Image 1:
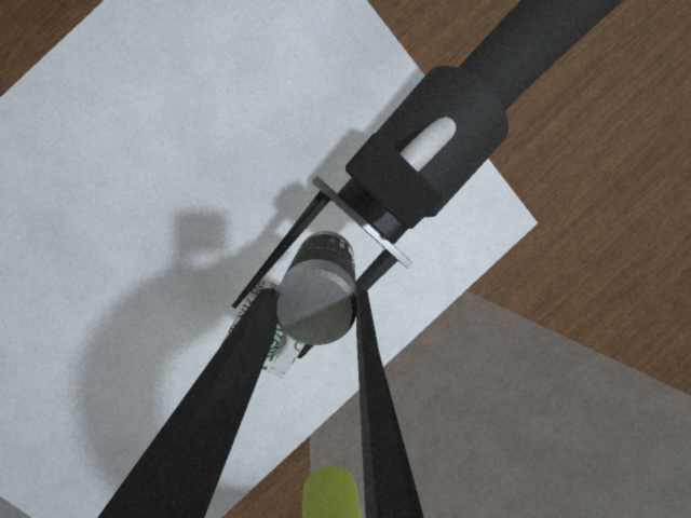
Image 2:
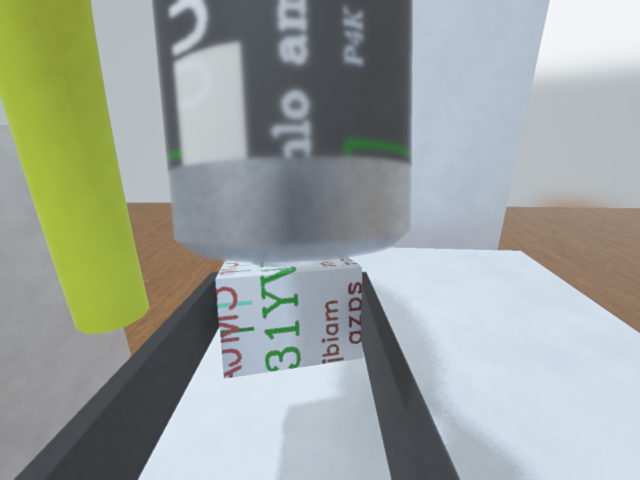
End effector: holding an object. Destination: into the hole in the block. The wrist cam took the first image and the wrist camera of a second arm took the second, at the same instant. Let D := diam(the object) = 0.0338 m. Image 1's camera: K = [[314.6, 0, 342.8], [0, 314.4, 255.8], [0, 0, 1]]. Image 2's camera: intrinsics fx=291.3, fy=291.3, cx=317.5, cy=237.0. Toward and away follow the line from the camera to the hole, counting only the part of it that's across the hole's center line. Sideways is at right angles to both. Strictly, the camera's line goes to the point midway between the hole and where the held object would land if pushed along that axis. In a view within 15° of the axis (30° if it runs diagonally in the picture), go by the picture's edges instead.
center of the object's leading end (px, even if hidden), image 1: (326, 257)
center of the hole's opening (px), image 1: (261, 338)
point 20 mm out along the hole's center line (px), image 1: (254, 354)
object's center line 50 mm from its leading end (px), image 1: (318, 291)
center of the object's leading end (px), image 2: (296, 242)
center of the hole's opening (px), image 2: (292, 256)
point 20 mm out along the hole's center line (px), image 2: (290, 211)
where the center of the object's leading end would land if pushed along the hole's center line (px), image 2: (301, 353)
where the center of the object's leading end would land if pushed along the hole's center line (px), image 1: (328, 248)

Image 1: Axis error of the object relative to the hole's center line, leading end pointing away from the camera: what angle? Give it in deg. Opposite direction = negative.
0

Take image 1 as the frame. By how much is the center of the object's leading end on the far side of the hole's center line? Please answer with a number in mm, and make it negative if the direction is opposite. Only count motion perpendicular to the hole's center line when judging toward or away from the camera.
-81

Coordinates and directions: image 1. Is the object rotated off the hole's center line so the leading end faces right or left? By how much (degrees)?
0 degrees

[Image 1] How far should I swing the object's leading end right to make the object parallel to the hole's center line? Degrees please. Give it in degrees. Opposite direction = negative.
0

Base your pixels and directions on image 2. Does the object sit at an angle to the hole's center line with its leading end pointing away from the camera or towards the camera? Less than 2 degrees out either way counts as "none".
none
